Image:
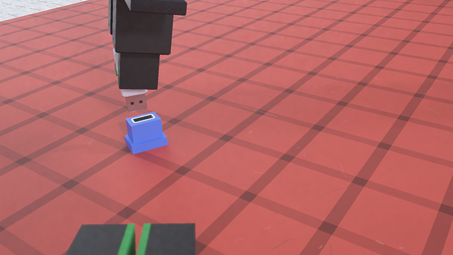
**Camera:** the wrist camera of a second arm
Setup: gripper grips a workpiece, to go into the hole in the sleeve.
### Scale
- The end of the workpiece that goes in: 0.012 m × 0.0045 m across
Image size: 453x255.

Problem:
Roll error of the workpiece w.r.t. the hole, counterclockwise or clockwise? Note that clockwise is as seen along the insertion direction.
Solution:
Clockwise

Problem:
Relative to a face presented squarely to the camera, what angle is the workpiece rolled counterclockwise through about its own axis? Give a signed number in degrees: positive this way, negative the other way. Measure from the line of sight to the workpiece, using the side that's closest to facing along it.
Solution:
3
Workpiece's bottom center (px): [137, 109]
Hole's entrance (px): [143, 118]
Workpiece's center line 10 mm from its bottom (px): [134, 94]
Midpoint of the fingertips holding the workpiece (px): [135, 79]
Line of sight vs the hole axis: 63 deg
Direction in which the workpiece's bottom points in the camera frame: [0.05, 0.85, 0.52]
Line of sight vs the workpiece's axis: 62 deg
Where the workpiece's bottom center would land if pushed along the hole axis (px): [138, 119]
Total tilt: 3 deg
